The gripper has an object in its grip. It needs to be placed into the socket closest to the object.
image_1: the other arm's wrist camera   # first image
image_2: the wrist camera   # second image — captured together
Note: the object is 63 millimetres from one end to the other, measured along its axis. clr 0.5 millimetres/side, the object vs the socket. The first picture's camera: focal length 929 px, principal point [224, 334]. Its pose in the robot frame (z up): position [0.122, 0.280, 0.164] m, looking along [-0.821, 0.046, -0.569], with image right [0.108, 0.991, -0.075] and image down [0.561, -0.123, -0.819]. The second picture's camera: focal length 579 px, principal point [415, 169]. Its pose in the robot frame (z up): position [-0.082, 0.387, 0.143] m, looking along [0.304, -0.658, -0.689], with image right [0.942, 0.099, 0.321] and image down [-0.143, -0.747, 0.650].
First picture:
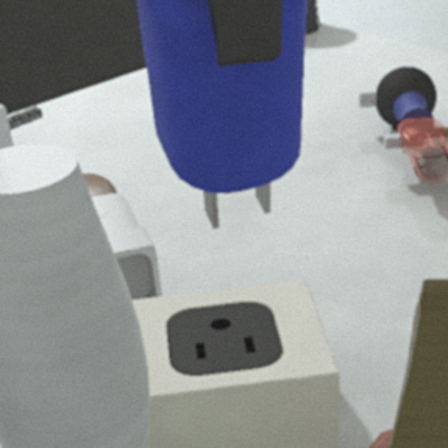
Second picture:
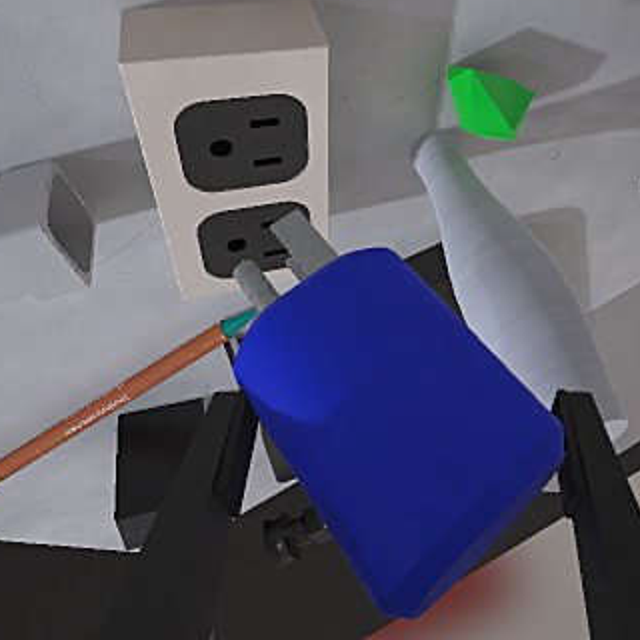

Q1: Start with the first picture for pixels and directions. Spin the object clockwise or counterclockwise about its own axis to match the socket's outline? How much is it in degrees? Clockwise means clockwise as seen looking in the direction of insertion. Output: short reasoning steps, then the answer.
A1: Across its leading end, its midline runs from [202, 205] to [258, 189]
Matched to the socket, that would run from [200, 201] to [259, 193]
So it's rolled about 12° counterclockwise
Answer: 12 degrees clockwise
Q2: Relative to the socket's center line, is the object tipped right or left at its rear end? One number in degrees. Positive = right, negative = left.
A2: +1
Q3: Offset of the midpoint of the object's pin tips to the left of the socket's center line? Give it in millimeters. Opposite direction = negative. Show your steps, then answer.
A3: Leading end at [230, 197], socket at [223, 336]
Gap along the axis ≈ 39.9 mm
Pushed straight in, it lands at [241, 334]
Its miss has a component of 18.2 px right
Scale that way ≈ 3.81 px/mm
Offset = 18.2 / 3.81 = 4.8 mm
Answer: -4.8
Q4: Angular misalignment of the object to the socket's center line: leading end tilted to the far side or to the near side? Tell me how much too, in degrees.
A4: 21 degrees to the far side
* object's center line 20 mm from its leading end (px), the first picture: [227, 135]
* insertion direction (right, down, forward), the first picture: [0.08, 0.82, 0.57]
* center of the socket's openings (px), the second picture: [245, 145]
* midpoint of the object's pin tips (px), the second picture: [269, 250]
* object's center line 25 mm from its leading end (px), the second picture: [339, 341]
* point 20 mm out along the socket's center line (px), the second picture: [256, 199]
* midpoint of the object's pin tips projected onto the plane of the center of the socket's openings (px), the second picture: [245, 130]
